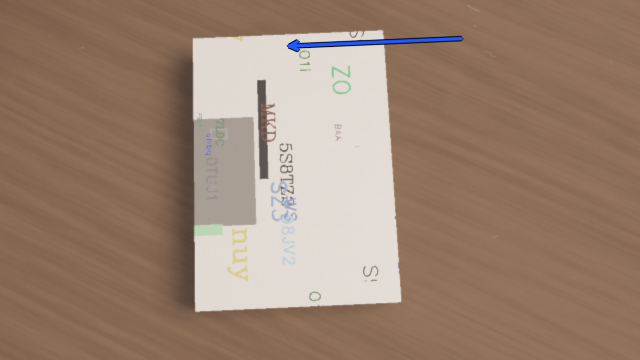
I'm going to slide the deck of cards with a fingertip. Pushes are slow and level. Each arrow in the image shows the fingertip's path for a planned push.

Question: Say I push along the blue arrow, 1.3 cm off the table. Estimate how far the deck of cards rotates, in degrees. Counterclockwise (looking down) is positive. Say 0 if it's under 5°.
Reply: 29
